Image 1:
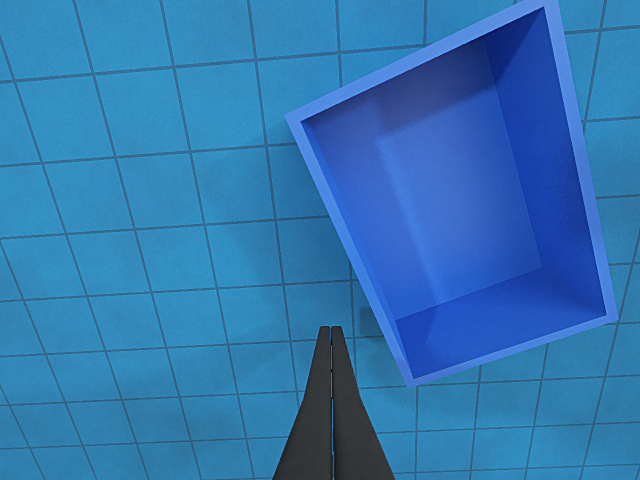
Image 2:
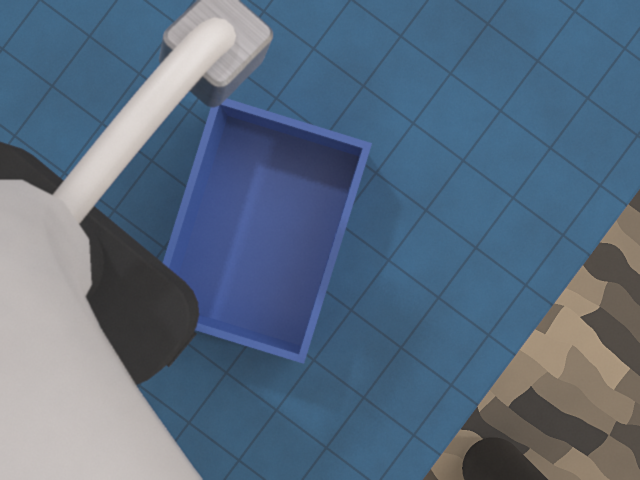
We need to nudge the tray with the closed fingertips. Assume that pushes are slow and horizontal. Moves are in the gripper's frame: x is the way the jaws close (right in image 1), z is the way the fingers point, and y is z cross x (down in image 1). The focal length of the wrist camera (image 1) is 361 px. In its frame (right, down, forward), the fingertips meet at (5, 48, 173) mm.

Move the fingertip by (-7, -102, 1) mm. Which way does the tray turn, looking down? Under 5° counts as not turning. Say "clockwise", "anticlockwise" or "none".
clockwise
